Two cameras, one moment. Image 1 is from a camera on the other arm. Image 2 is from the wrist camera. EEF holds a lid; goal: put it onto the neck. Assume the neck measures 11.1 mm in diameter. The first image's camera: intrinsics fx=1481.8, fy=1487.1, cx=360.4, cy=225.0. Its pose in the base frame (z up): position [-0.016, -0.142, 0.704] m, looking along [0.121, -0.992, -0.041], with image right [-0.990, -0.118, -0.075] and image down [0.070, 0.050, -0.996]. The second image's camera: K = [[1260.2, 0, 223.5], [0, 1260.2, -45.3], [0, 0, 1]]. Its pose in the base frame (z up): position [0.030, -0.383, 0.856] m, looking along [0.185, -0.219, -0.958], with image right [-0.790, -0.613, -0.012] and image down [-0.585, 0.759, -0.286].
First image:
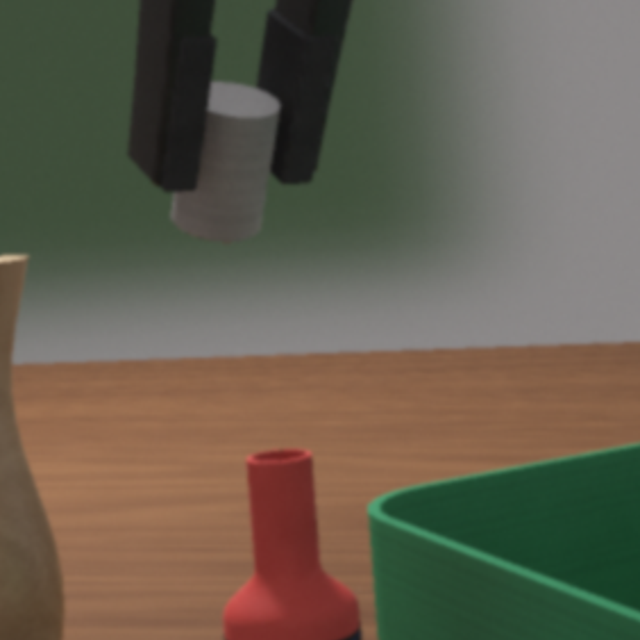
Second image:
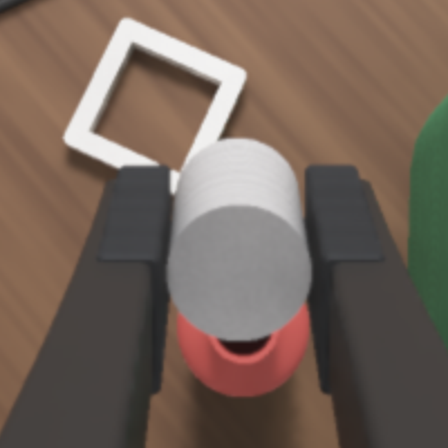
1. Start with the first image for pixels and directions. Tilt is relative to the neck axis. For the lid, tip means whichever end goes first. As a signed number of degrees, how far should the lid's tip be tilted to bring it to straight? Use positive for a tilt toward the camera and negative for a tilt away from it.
+24°
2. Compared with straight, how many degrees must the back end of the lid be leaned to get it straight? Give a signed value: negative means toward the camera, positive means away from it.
+24°
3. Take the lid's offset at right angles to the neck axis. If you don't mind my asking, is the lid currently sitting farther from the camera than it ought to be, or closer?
farther
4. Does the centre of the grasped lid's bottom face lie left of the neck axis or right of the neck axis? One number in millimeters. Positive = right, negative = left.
-7.6
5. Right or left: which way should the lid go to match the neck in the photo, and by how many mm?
Right, 7.6 mm
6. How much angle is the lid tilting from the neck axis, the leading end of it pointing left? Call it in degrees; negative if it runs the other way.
12
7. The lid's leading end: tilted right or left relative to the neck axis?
left
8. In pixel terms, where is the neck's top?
(279, 455)
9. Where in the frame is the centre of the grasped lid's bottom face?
(216, 222)
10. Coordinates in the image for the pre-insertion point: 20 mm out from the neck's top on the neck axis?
(269, 336)
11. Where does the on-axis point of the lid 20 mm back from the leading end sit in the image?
(231, 115)
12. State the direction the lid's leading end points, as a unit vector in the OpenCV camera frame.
[-0.17, 0.90, 0.41]
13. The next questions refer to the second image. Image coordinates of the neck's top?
(243, 326)
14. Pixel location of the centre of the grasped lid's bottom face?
(236, 197)
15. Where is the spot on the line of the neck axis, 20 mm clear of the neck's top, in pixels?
(243, 325)
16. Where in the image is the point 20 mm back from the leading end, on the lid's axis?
(238, 262)
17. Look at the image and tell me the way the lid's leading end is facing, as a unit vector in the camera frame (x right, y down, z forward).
[0.00, -0.17, 0.99]
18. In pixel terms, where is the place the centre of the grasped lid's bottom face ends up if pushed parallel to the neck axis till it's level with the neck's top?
(237, 222)
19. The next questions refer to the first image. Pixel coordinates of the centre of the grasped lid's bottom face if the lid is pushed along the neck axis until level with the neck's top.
(233, 444)
